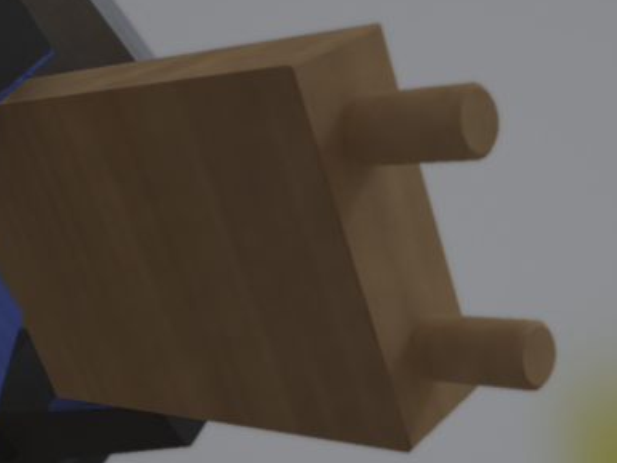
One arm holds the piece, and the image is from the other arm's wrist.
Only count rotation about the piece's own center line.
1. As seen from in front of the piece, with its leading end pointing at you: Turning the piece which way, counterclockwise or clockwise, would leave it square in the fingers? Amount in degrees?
counterclockwise, 14.2°
